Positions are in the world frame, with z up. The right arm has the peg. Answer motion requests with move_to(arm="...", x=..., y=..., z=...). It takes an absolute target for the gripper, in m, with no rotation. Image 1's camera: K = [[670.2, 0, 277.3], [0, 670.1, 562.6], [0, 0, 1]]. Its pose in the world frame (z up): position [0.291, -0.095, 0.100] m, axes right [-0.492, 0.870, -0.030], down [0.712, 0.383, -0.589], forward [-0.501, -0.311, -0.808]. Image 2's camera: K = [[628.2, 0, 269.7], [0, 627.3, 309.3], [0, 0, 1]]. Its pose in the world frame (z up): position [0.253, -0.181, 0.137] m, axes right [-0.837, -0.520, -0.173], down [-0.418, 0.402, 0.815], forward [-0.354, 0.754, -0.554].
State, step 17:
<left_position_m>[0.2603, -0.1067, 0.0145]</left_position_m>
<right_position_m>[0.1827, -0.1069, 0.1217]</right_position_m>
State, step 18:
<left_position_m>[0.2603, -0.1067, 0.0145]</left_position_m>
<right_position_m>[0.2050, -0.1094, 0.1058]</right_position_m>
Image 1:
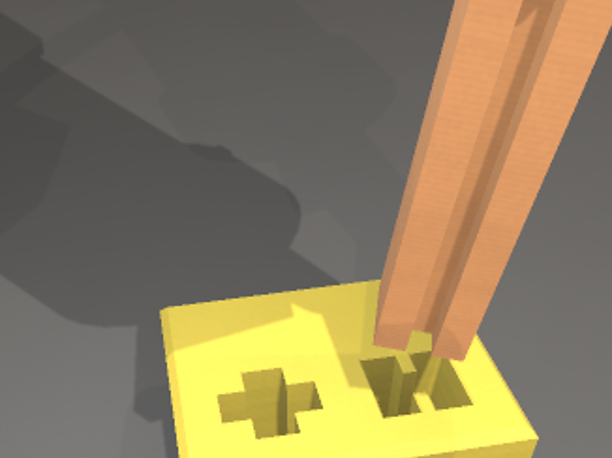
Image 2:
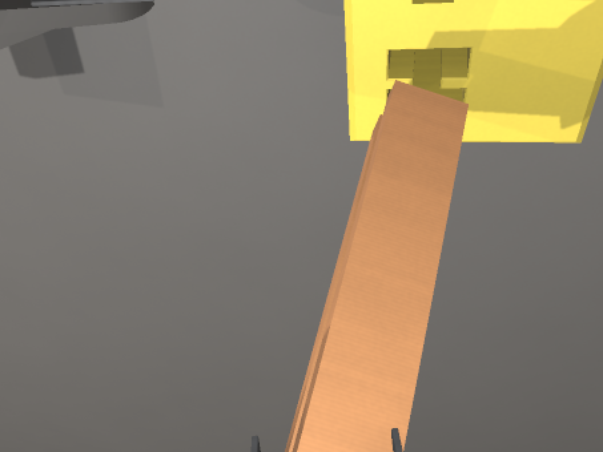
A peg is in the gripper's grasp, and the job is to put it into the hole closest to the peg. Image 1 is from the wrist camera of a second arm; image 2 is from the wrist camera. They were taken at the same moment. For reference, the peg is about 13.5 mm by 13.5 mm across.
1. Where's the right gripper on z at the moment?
0.1058 m
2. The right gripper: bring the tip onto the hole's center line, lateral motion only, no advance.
move_to(arm="right", x=0.2033, y=-0.1091, z=0.1058)
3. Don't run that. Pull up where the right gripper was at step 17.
[0.1827, -0.1069, 0.1217]
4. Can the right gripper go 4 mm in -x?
move_to(arm="right", x=0.2010, y=-0.1094, z=0.1058)
